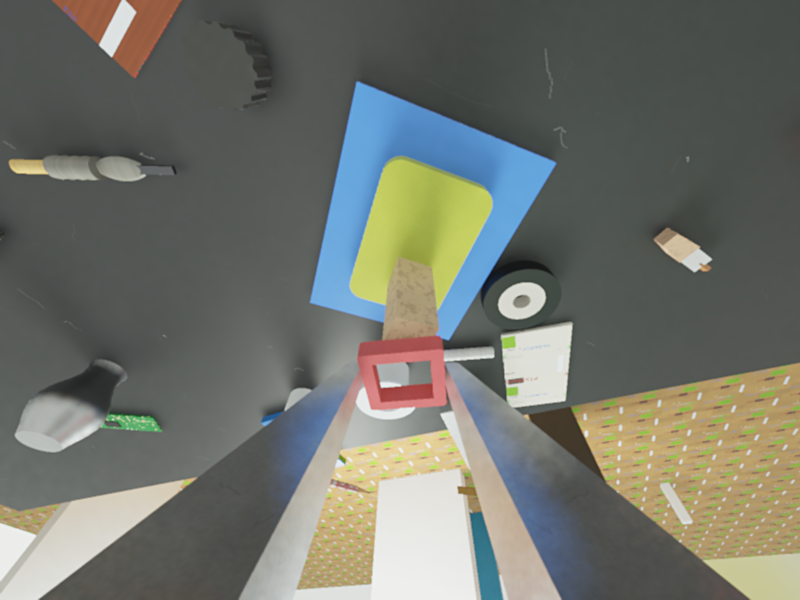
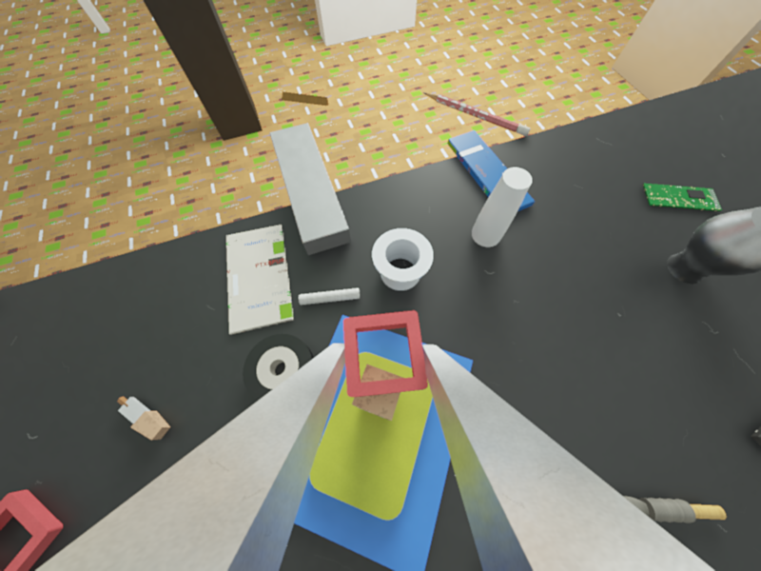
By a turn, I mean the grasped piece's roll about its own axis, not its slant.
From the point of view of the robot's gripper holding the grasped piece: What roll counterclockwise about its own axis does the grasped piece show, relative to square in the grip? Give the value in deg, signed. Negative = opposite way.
7
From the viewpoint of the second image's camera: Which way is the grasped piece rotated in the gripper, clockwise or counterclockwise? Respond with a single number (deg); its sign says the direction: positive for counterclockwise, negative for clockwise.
7
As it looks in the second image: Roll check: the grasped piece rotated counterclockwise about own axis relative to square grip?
yes
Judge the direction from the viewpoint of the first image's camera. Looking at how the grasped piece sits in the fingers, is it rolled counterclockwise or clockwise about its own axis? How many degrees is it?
7° counterclockwise
